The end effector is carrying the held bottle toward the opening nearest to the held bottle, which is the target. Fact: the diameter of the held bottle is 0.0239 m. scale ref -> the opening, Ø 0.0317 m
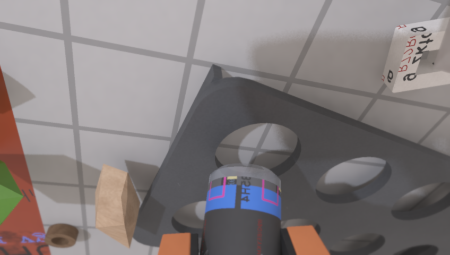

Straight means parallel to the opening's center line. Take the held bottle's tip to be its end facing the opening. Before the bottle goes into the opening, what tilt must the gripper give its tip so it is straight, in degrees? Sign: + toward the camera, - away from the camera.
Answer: -15°
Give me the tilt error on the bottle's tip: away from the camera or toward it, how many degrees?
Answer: Toward the camera, 15°
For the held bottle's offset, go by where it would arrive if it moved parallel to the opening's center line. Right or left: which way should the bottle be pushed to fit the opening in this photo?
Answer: It should be pushed to the right.
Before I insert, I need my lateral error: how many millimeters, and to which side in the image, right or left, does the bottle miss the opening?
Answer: 6 mm, left
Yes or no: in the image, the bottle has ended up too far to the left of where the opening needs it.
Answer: Yes
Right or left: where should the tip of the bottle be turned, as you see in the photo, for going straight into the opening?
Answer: left
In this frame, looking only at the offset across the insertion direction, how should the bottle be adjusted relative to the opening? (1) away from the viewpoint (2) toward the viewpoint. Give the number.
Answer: 1
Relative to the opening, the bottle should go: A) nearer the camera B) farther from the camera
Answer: B
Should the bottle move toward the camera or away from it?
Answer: away
